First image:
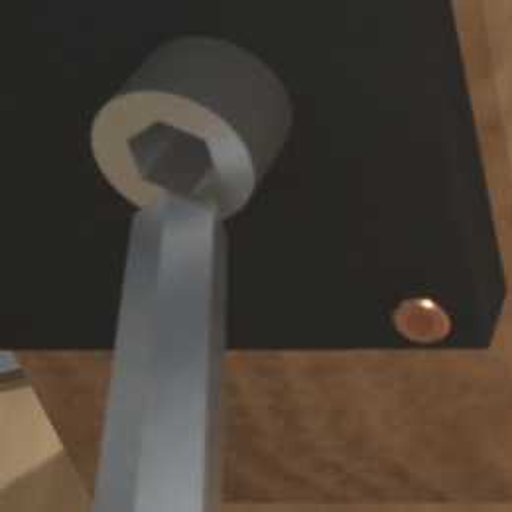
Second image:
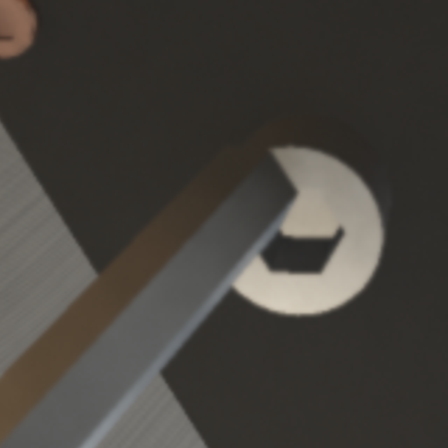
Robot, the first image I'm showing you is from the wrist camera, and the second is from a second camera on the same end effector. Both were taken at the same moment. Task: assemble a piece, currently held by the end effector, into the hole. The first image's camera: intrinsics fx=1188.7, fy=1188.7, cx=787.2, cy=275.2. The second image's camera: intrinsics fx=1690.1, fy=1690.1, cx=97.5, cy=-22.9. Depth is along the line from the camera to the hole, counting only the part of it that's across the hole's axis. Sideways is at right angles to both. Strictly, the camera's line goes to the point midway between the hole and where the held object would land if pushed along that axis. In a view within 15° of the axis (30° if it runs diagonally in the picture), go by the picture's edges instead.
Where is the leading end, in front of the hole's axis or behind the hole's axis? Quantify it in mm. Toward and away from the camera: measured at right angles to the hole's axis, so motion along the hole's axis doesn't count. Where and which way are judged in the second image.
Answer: in front, 2.9 mm
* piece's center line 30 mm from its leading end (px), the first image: (162, 467)
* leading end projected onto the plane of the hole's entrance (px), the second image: (259, 175)
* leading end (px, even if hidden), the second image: (255, 184)
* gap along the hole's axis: 2.1 mm
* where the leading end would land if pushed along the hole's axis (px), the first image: (191, 208)
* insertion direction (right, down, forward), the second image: [0.23, -0.18, 0.96]
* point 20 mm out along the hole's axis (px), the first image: (52, 316)
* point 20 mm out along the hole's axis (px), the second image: (255, 335)
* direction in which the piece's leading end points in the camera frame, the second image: [0.49, -0.36, 0.79]
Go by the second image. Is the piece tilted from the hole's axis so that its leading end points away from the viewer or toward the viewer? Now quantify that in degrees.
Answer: toward, 18°
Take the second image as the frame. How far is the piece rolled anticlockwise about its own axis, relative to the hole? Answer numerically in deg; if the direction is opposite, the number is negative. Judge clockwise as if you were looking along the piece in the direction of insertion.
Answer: 1
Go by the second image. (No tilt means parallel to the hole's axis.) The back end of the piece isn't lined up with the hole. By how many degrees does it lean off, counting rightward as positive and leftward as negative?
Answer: -11°
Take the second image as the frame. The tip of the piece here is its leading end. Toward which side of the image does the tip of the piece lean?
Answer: Right
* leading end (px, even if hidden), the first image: (181, 222)
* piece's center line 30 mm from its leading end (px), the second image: (39, 422)
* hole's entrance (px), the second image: (294, 231)
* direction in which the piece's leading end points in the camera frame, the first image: [-0.35, -0.55, 0.76]
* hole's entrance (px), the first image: (173, 160)
